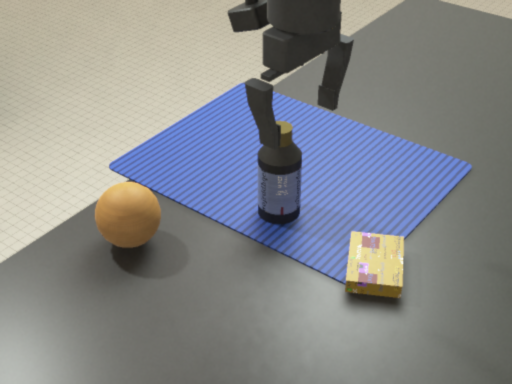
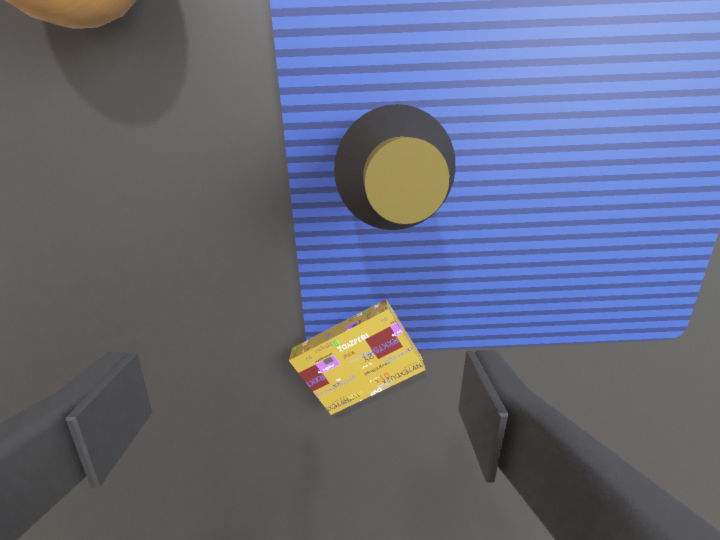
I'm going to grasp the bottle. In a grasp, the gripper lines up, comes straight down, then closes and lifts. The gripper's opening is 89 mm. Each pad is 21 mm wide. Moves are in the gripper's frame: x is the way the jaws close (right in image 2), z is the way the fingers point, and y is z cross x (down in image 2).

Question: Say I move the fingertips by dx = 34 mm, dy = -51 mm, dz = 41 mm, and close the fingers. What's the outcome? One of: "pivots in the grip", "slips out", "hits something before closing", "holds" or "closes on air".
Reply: holds
